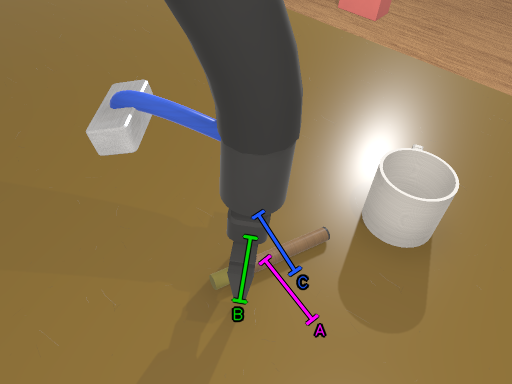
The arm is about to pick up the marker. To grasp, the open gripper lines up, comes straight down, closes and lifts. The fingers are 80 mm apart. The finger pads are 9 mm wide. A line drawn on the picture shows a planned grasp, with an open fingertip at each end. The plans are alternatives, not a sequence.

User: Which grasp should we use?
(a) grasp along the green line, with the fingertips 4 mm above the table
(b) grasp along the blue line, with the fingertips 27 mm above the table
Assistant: (a)
